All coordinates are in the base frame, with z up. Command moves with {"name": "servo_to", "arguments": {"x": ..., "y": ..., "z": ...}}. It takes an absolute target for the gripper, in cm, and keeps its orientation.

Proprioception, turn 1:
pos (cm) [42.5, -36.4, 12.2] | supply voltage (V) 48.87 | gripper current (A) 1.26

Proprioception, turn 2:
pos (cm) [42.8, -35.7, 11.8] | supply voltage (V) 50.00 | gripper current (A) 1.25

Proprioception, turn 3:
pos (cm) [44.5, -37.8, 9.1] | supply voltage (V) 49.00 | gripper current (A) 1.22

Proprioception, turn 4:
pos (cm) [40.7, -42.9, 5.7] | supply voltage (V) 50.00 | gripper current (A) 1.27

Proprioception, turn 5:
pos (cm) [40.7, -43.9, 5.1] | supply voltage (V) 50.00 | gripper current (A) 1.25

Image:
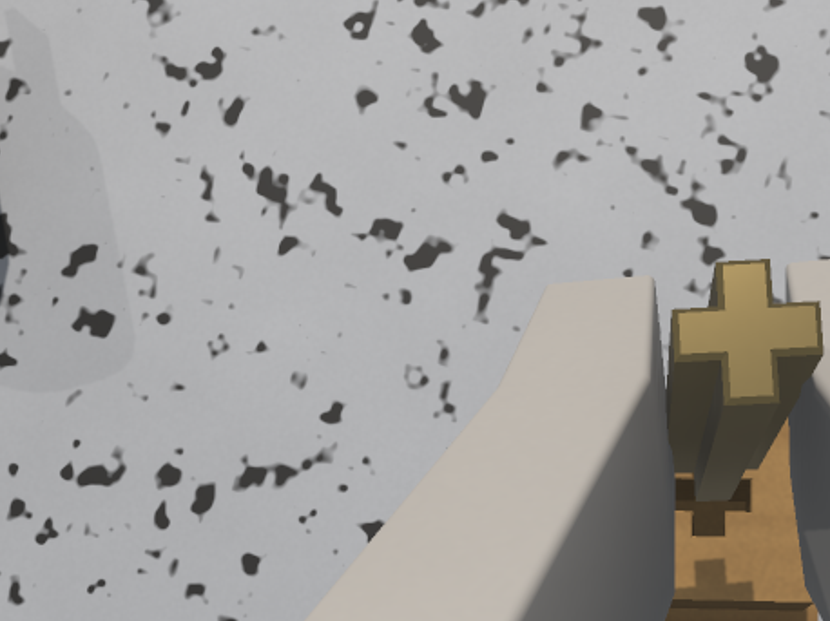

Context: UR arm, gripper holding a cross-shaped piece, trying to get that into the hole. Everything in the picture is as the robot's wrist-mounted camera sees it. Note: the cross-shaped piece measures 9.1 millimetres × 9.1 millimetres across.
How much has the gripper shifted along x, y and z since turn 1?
[-1.8, -7.5, -7.1]
